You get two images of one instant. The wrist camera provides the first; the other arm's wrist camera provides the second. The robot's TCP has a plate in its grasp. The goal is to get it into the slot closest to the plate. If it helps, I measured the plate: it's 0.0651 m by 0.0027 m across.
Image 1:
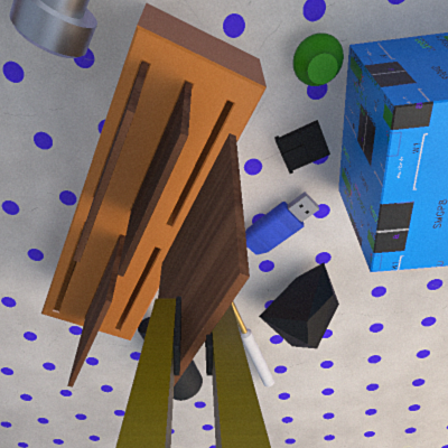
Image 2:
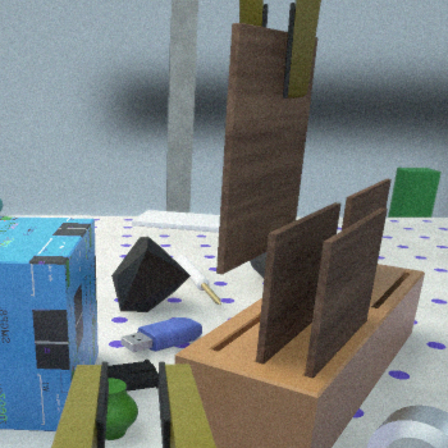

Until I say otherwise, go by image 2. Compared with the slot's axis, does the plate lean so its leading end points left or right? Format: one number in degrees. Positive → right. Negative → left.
0
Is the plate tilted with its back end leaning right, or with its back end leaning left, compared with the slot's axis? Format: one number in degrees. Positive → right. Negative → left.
0
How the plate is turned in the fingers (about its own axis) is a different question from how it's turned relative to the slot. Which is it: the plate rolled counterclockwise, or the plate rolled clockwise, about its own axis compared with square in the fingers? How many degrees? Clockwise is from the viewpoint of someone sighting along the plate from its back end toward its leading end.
Clockwise, 24 degrees
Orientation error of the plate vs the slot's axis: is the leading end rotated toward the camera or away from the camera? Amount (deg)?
0 degrees
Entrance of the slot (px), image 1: (196, 169)
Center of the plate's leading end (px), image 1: (195, 205)
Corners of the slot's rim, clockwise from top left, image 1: (227, 100), (233, 103), (171, 226), (165, 224)
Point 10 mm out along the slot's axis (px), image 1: (196, 181)
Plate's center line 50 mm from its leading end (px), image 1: (191, 292)
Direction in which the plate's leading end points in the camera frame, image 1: [0.02, -0.66, 0.75]
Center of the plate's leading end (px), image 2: (259, 253)
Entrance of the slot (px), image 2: (252, 322)
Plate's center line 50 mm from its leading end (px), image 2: (272, 115)
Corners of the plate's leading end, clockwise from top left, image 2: (216, 273), (288, 237), (293, 237), (223, 274)
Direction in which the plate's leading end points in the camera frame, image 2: [-0.01, 0.91, 0.42]
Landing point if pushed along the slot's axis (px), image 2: (252, 322)
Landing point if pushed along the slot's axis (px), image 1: (196, 169)
